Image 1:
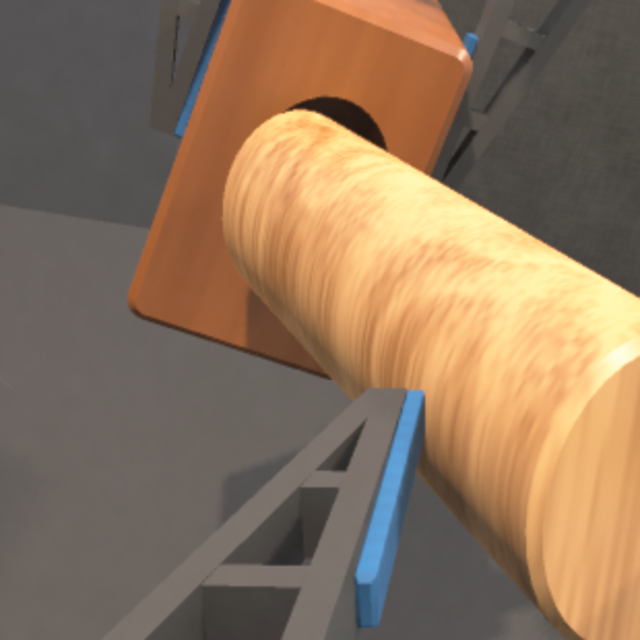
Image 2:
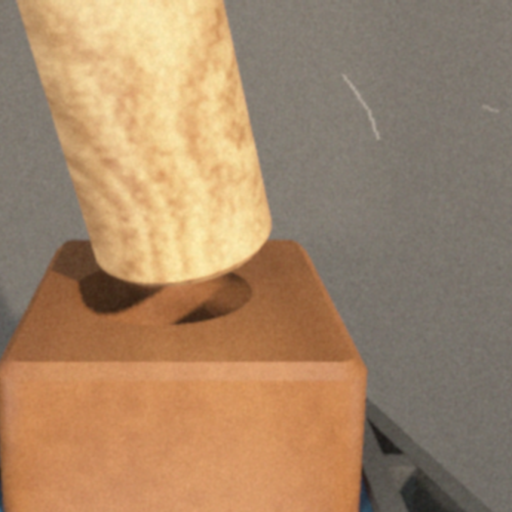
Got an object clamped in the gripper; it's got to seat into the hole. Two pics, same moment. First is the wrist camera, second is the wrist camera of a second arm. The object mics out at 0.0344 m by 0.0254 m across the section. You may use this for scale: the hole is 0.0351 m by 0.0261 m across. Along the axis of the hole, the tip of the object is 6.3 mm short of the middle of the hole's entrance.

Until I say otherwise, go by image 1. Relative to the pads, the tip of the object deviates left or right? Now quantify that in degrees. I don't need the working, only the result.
Left, 27 degrees
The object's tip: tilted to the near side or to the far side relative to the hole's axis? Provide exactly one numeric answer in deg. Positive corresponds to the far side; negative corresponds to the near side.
3
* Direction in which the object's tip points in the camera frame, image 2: [0.24, 0.86, 0.45]
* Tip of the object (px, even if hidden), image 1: (292, 205)
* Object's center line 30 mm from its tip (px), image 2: (128, 35)
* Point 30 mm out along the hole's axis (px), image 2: (160, 74)
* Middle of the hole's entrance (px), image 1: (314, 188)
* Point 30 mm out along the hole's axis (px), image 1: (314, 237)
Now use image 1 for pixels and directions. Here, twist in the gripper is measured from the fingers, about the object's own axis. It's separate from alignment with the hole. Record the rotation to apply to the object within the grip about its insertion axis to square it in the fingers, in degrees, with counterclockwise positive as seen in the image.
+9°
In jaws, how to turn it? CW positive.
-9°
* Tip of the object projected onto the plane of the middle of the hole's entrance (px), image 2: (183, 284)
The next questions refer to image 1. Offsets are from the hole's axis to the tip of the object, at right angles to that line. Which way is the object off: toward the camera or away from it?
Away from the camera, 1.5 mm.
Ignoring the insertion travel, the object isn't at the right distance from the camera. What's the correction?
Bring it closer to the camera.
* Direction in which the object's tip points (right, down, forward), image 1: [-0.42, -0.28, 0.86]
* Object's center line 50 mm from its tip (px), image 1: (383, 280)
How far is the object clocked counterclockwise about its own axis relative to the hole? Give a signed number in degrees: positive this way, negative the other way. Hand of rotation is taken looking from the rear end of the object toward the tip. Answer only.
14
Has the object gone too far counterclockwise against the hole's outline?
Yes
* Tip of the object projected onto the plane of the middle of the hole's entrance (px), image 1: (293, 196)
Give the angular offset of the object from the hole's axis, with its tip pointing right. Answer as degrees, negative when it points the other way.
-16
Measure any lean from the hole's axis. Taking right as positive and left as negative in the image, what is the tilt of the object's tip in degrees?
-16°
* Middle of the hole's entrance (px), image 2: (162, 289)
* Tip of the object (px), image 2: (183, 242)
